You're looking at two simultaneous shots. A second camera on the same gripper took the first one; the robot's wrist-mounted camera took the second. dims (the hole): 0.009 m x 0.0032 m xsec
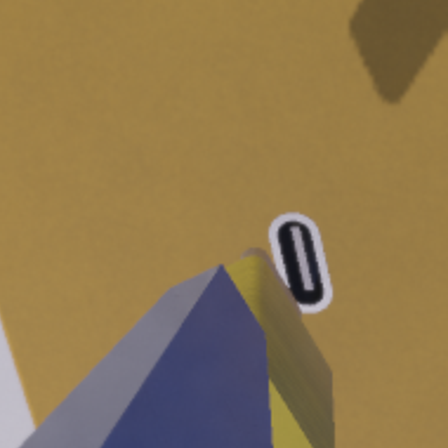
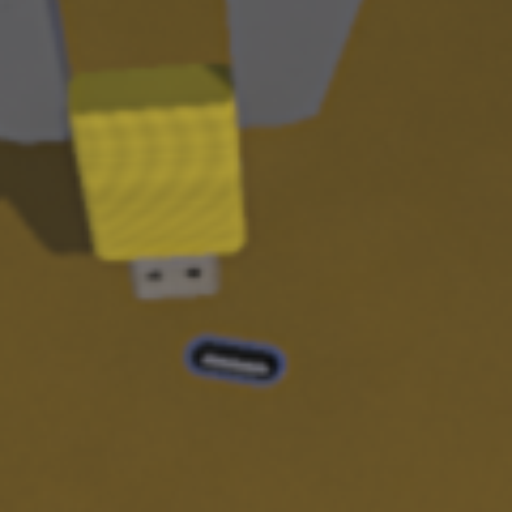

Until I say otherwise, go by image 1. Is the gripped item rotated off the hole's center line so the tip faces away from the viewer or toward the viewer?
away

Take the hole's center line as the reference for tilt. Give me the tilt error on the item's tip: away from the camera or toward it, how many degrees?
Away from the camera, 5°

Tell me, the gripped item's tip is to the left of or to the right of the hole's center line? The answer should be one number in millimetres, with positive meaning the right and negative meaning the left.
-1.8

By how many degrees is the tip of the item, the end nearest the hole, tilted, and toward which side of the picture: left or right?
9° to the left

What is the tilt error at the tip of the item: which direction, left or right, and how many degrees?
Left, 9°

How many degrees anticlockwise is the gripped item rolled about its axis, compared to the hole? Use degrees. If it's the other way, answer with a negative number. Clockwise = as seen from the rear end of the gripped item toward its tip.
16

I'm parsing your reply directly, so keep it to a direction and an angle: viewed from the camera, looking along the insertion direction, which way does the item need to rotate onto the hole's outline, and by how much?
clockwise 16°

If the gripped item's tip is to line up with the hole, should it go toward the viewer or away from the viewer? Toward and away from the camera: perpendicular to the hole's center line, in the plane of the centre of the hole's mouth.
away

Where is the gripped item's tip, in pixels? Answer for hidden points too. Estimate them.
(271, 285)

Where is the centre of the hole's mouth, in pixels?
(300, 263)

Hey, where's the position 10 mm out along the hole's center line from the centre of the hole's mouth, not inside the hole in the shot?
(281, 319)

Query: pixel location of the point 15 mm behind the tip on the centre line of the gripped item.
(270, 375)

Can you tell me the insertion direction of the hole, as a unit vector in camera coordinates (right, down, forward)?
[0.18, -0.50, 0.85]

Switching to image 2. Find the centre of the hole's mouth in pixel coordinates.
(234, 360)

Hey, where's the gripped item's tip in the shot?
(176, 288)

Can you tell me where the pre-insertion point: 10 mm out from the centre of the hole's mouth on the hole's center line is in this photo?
(224, 311)

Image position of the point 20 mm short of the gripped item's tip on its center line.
(156, 130)

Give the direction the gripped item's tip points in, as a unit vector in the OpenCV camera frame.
[0.09, 0.64, 0.76]

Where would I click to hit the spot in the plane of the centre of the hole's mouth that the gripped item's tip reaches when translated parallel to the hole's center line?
(192, 349)

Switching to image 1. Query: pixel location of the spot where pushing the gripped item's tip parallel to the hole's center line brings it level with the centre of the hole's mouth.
(295, 219)
